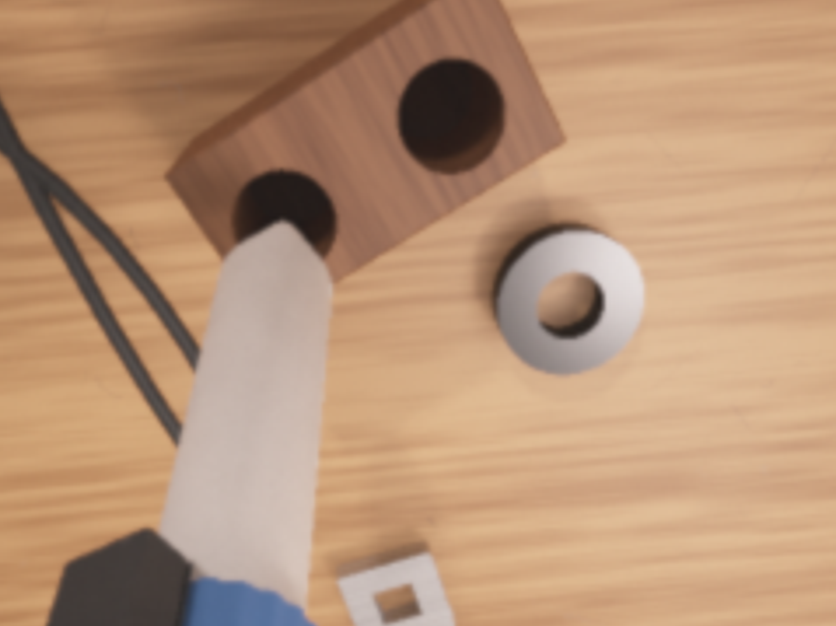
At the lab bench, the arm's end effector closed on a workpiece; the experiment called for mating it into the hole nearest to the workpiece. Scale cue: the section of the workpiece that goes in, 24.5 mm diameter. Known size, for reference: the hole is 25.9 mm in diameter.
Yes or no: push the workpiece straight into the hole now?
No. Tilt the workpiece's back end 3.8 degrees right and 16.6 degrees up in the image, pivoting on its tip. Then slide it straight in.
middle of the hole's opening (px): (284, 223)
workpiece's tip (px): (283, 234)
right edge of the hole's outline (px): (337, 222)
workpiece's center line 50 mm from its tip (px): (263, 365)
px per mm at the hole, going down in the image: 4.2
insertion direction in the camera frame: [-0.07, -0.48, 0.87]
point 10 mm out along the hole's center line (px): (283, 233)
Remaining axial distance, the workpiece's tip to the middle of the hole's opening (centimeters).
Hard to tell from nearly end-on: probably 0 to 2.3 cm. A look from the side would settle it.
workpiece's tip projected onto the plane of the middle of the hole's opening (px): (285, 223)
